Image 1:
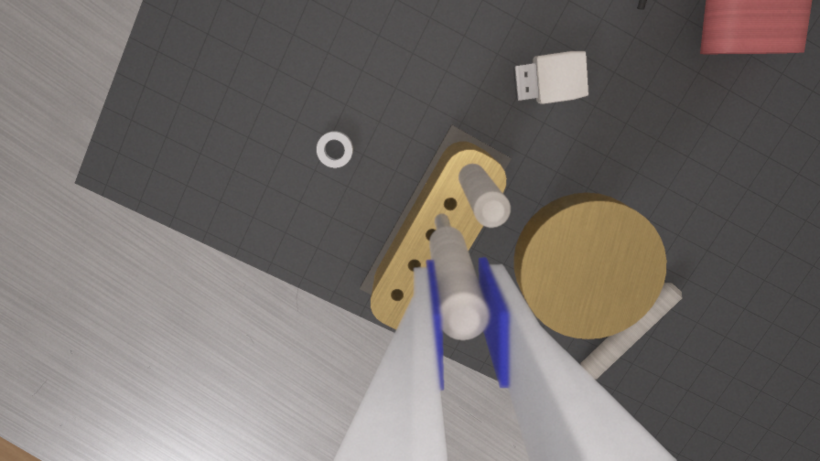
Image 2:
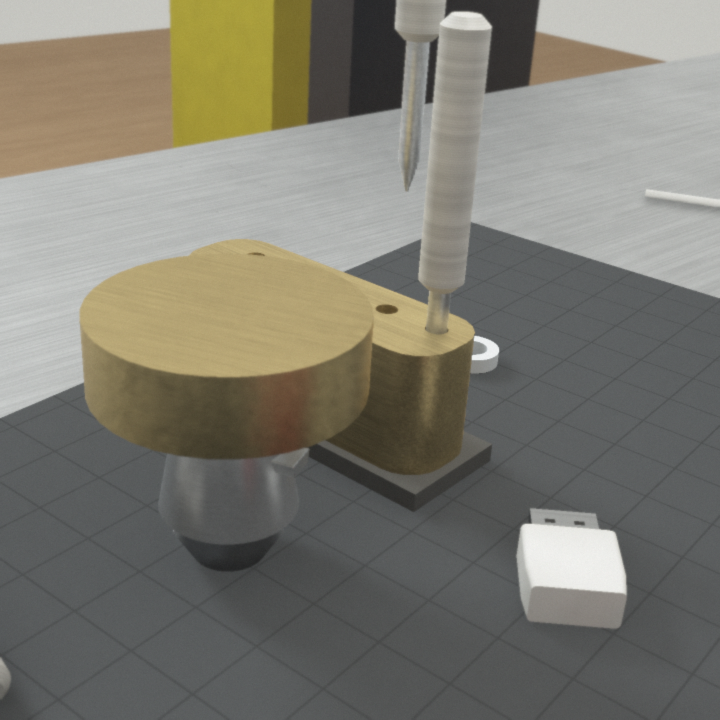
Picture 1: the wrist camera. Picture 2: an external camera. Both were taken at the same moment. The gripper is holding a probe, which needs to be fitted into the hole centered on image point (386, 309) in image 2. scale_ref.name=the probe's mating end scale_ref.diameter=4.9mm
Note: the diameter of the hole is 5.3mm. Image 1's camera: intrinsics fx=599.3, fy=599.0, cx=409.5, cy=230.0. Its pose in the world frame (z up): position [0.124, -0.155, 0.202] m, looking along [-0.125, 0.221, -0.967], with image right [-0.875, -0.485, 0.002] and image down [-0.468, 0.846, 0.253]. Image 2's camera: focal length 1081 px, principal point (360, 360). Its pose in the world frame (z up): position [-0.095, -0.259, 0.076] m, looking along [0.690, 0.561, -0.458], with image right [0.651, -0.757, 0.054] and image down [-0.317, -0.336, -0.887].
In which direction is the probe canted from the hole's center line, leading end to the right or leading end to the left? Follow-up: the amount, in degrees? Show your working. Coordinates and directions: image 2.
Leading end at (406, 191)
30 mm back along its center line: (417, 54)
If it were straight, that would be at (417, 54)
The difference has a component of 0.0 px to the left
At about 4.73 px/mm, that's 0.0 / 4.73 = 0.0 mm
Its back end leans asin(0.0 / 30) = 0° that way
=> 0°
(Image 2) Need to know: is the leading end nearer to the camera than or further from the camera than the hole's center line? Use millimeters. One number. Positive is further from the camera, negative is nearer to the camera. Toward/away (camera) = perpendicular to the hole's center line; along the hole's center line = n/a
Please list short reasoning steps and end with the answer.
Image 2: leading end at (406, 191), hole at (386, 309)
Image 1: leading end at (440, 215), hole at (450, 204)
Let g be the gap along the axis, d the offset away from image 2's camera, and s the offset to the right in image 2
s ≈ 2.5 mm
In image 2 it looks 26.7 mm out along the axis: 0.91 g + 0.41 d = 26.7
In image 1 it looks -4.4 mm across the axis (right is positive): -0.99 d + 0.17 s = -4.4
Solving: g = 27.1 mm, d = 4.9 mm
=> 4.9
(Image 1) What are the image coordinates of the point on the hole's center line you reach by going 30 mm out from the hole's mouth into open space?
(456, 222)
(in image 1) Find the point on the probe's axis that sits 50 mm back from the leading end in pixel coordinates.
(450, 258)
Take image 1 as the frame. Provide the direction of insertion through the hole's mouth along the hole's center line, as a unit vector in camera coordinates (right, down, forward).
[0.00, -0.25, 0.97]
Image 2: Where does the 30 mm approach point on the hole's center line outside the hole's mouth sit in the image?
(395, 184)
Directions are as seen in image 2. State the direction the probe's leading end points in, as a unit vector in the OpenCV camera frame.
[-0.05, 0.89, 0.46]
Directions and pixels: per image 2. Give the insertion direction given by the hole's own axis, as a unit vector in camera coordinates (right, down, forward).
[-0.05, 0.89, 0.46]
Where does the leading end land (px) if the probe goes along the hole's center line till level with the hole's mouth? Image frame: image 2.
(398, 301)
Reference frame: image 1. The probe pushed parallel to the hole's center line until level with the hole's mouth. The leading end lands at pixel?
(437, 199)
